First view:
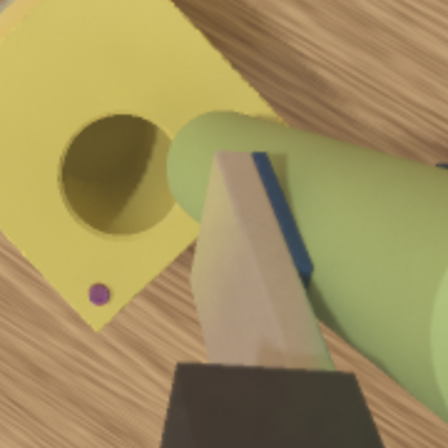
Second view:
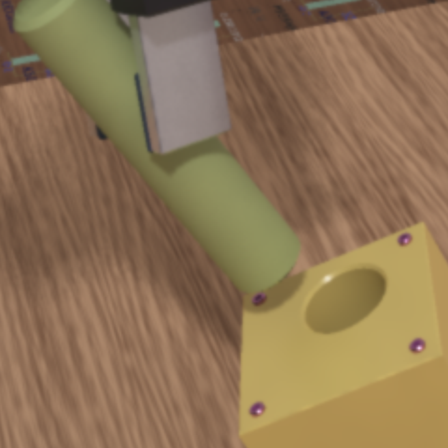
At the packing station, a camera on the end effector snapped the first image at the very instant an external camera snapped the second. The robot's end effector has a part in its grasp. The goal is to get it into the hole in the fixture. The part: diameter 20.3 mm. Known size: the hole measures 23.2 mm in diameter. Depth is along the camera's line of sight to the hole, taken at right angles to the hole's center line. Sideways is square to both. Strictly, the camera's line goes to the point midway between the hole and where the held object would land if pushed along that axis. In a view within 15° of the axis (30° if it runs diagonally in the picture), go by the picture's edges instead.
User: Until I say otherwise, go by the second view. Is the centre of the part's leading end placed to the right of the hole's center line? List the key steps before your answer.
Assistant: Tip at x=270, y=265, hole at x=343, y=297
Gap along the axis ≈ 13.0 mm
Pushed straight in, it lands at x=292, y=300
Its miss has a component of 44.4 px left
Scale that way ≈ 3.87 px/mm
Offset = 44.4 / 3.87 = 11.5 mm
Answer: no
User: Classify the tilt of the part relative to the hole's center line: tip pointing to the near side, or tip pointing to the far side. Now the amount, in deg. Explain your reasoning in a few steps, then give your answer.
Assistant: If it were straight, the part would be seen about 57° from end-on
It's seen about 56° from end-on
Its tail end leans 57 - 56 = 1° to the near side, so its tip points to the far side
Answer: far side, 1 degree
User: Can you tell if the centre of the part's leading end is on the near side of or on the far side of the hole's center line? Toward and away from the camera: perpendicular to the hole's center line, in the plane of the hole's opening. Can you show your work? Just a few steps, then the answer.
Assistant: The second view: tip at x=270, y=265, hole at x=343, y=297
The first view: tip at x=221, y=167, hole at x=123, y=176
Let g be the gap along the axis, d the offset away from the second view's camera, and s the offset to the right in the second view
s ≈ -11.5 mm
In the second view it looks 17.1 mm out along the axis: 0.82 g + 0.57 d + 0.01 s = 17.1
In the first view it looks 7.5 mm out along the axis: 0.28 g + 0.82 d + 0.49 s = 7.5
Solving: g = 12.9 mm, d = 11.6 mm
Answer: far side
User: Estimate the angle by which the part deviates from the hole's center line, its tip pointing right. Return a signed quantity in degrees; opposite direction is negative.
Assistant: +6
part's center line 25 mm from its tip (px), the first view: x=266, y=190
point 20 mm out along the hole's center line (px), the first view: x=141, y=206
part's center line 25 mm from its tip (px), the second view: x=217, y=202
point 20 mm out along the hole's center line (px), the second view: x=308, y=242
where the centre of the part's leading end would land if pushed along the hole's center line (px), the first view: x=203, y=151
